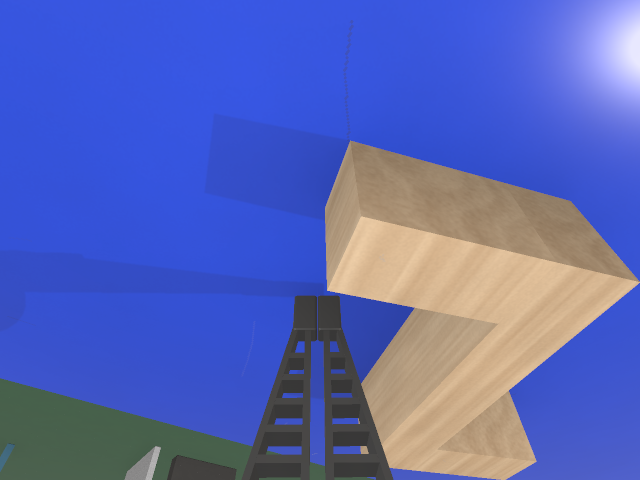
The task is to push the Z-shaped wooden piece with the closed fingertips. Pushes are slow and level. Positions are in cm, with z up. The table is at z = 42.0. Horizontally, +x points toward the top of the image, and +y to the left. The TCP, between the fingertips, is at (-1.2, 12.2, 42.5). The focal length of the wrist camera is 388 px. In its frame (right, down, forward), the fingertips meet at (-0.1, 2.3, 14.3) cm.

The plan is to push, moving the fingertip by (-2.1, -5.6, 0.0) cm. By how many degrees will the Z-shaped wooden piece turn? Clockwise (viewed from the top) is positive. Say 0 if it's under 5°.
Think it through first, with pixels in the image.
The push goes from (317, 301) to (455, 334).
In the image, it goes mostly right.
The center of mass is at (448, 355). Projected to the push's height, it's at (440, 329).
The push's line passes through the center of mass.
Pushing right, through the center of mass, slides it with almost no turn.
Answer: 0

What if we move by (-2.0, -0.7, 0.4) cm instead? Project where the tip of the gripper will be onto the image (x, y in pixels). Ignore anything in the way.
(335, 342)

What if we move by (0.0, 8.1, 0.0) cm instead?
(97, 302)

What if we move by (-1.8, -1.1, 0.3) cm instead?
(345, 337)

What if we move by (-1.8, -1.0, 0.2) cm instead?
(342, 333)

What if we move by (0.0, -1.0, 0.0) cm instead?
(345, 301)
